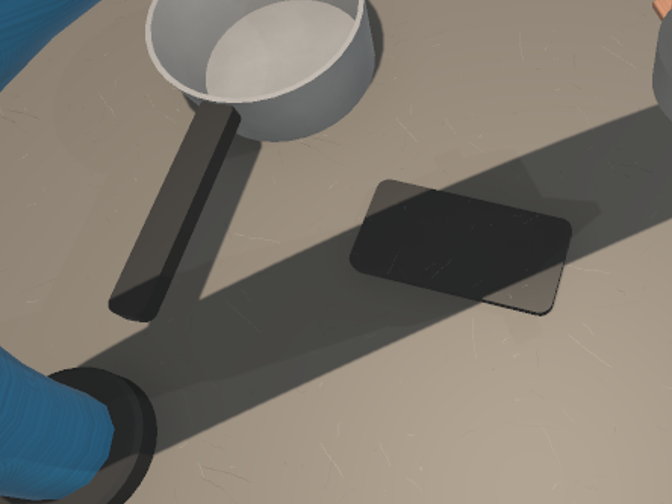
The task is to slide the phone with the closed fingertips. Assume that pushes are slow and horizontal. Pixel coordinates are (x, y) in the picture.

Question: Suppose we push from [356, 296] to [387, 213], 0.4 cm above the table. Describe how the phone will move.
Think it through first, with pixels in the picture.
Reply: In the picture, it goes mostly up.
The center of mass is at [462, 245].
The push's line passes left of the center of mass.
Pushing up, left of the center of mass, turns it clockwise.
Answer: It slides, and turns clockwise by about 30° (seen from above).
